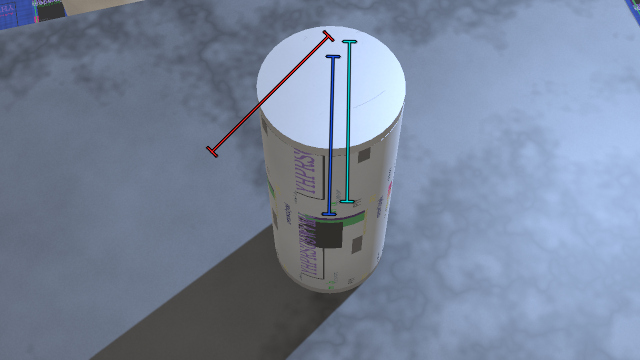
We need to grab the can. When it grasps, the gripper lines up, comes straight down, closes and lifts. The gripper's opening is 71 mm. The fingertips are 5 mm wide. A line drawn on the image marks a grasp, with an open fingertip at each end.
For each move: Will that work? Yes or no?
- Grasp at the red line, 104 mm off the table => No
